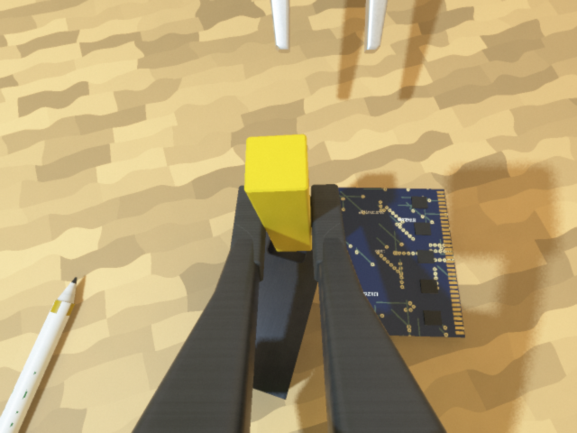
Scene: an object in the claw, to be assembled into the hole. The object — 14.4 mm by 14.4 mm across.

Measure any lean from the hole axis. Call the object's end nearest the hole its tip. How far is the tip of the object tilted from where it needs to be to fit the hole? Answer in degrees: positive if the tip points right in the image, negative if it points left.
+4°
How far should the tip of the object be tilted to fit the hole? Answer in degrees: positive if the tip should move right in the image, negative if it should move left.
-4°
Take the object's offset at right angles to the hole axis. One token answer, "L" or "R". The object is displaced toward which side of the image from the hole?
R
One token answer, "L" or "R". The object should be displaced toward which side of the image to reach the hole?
L
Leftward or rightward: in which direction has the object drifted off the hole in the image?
Rightward
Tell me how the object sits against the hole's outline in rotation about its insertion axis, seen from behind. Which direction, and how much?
Counterclockwise, 17 degrees
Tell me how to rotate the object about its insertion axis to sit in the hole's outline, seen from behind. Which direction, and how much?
Clockwise, 17 degrees
